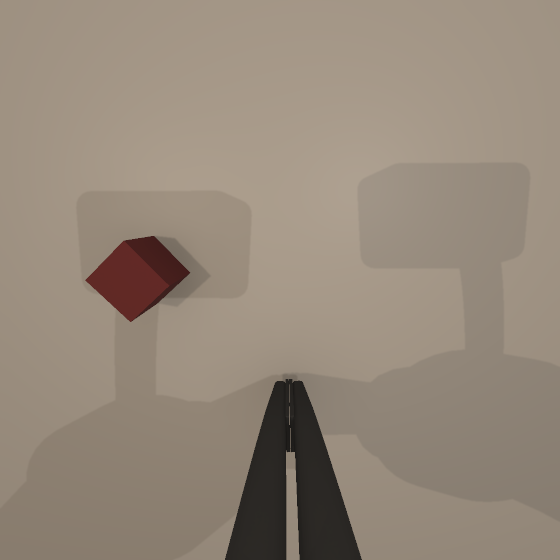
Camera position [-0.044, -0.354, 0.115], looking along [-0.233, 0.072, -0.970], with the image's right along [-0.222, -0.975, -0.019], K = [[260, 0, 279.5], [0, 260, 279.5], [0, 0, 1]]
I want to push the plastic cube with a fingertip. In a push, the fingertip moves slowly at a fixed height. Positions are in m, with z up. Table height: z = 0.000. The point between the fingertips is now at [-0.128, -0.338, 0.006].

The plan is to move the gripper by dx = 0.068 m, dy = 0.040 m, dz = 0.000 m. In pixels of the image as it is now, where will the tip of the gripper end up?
[167, 278]

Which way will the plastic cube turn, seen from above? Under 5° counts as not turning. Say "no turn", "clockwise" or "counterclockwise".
counterclockwise
